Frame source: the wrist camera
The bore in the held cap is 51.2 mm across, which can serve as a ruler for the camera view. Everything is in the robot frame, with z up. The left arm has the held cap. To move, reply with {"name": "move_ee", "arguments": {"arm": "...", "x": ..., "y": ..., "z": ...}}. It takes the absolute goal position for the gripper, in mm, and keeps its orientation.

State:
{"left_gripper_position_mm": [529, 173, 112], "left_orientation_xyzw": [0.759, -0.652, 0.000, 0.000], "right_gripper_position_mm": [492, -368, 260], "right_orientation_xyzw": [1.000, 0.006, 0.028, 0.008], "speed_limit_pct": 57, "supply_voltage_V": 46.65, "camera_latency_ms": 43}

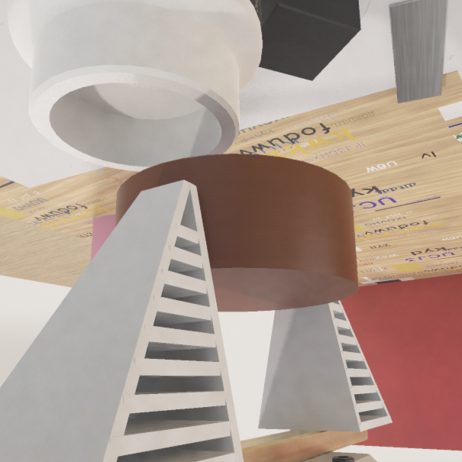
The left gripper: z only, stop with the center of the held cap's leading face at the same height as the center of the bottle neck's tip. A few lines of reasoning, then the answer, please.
Now at [529, 173, 112]
Move by [0, 0, -20]
x: 529 + 0 = 529
y: 173 + 0 = 173
z: 112 - 20 = 92
Final answer: {"name": "move_ee", "arguments": {"arm": "left", "x": 529, "y": 173, "z": 92}}
